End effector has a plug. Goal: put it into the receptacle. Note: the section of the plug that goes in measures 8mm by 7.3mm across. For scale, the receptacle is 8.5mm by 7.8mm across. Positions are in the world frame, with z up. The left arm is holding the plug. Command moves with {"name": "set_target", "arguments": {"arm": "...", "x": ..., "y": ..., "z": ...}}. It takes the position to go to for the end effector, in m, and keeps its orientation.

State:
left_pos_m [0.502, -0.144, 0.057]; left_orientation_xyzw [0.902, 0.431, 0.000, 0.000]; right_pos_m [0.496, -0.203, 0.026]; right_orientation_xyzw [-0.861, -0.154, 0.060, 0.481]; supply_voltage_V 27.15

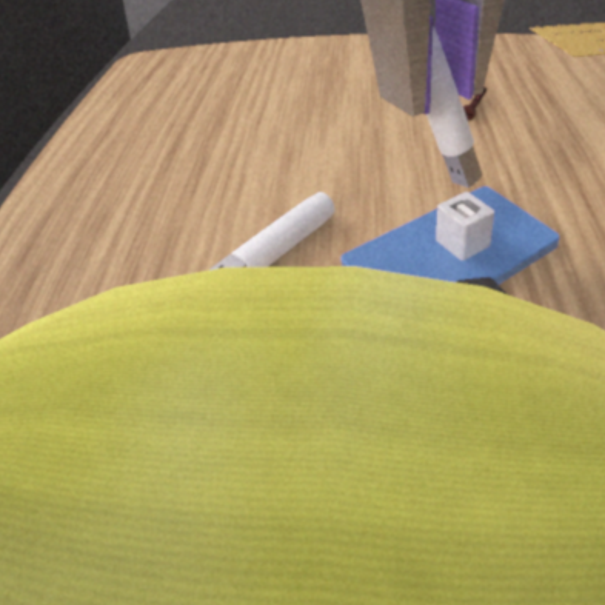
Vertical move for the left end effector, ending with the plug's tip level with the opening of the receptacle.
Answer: {"name": "set_target", "arguments": {"arm": "left", "x": 0.502, "y": -0.144, "z": 0.047}}
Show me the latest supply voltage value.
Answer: 27.15 V
